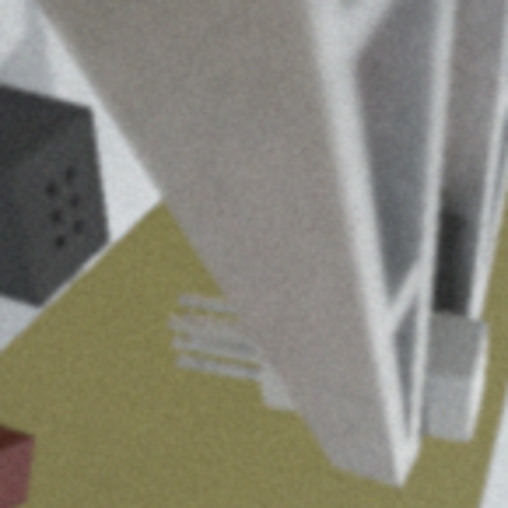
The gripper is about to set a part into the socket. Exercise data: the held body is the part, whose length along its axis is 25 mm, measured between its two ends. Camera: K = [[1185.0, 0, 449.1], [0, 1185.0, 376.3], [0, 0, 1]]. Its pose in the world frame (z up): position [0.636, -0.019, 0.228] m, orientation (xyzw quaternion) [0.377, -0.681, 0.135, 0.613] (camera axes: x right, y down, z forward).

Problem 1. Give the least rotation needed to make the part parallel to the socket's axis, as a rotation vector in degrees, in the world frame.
[-10, 1, 0]
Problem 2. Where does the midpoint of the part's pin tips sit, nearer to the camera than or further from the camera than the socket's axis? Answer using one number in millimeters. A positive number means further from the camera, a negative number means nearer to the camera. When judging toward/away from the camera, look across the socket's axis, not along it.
+4.2
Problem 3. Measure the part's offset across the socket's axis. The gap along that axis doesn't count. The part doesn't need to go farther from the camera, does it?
No, it doesn't.
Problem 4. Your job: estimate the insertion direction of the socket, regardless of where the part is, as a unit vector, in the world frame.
[0.00, 0.00, -1.00]
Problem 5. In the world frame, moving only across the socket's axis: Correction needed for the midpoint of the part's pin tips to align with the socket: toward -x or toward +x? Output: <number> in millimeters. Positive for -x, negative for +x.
-7.8
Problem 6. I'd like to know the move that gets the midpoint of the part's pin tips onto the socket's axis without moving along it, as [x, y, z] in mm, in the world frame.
[7.8, -2.4, 0.0]
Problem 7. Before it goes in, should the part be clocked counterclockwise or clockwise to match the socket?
clockwise
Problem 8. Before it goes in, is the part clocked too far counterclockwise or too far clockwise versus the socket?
counterclockwise
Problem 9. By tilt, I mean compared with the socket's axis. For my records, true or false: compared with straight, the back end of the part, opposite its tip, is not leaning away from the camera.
False
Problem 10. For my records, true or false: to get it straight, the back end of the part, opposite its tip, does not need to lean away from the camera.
True
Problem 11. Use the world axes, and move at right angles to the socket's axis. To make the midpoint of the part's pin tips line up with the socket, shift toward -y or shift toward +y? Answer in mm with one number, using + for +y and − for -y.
-2.4
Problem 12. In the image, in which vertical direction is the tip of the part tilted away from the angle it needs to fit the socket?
Down
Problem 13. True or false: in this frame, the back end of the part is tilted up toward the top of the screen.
True
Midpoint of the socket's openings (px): (66, 208)
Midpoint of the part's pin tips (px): (179, 330)
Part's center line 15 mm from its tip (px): (354, 360)
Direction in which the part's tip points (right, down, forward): [-0.98, -0.17, 0.09]
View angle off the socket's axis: 59°
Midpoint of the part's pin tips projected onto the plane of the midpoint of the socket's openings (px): (68, 296)
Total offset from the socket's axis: 8.2 mm
